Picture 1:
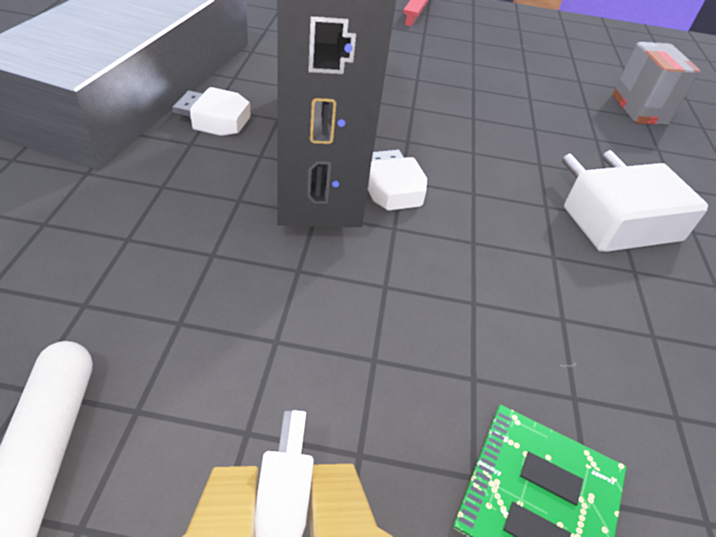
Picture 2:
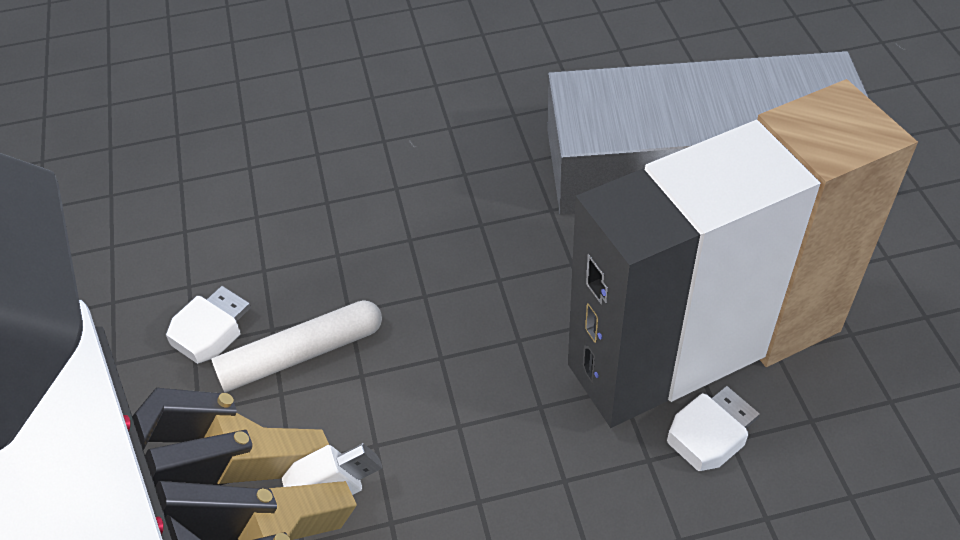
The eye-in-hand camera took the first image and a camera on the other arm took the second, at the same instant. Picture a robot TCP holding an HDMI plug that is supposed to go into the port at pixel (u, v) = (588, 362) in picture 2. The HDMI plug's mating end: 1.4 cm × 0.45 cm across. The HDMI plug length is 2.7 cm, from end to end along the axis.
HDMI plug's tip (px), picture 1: (295, 415)
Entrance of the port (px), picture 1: (318, 183)
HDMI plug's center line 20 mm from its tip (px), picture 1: (281, 514)
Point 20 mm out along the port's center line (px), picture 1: (320, 227)
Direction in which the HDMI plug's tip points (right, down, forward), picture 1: [0.09, -0.90, 0.43]
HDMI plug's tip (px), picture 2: (371, 454)
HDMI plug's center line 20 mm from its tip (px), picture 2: (315, 483)
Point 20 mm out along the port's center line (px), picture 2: (533, 387)
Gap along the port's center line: 73 mm
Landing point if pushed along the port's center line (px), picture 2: (577, 361)
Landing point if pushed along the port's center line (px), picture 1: (296, 203)
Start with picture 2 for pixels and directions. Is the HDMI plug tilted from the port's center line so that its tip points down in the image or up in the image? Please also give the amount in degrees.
Up, 3 deg
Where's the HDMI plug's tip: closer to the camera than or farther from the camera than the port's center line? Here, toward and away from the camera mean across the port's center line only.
Farther
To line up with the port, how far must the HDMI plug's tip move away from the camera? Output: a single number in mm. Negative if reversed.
-10
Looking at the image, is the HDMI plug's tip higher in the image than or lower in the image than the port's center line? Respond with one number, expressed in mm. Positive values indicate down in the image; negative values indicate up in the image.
-2
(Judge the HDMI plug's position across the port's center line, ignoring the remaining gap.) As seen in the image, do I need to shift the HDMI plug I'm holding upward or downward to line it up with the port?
downward
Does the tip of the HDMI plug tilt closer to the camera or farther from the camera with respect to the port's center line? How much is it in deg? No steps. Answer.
Closer, 20 deg
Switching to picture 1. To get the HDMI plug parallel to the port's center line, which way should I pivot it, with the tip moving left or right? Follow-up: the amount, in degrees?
Left, 8 deg
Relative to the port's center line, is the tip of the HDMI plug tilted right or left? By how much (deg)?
Right, 8 deg
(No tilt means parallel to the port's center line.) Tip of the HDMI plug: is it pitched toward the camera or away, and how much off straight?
Toward, 18°
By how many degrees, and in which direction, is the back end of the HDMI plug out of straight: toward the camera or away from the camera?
18°, away from the camera
